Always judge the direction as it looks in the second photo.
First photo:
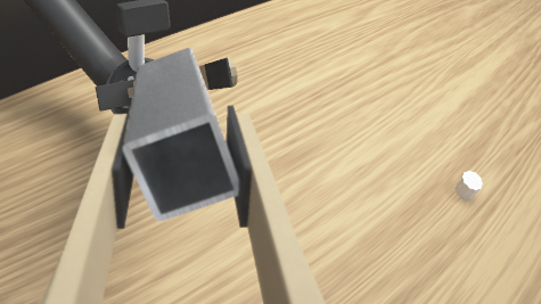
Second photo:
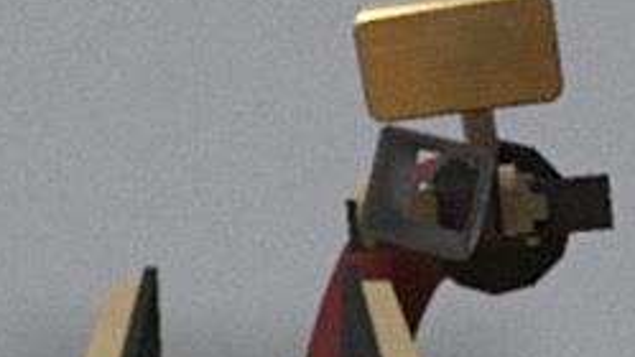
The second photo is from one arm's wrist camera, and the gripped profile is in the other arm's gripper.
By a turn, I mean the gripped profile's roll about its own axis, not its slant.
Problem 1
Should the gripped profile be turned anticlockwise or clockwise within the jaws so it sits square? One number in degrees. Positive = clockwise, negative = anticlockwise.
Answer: -20
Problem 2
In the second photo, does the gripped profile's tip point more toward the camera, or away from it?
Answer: toward
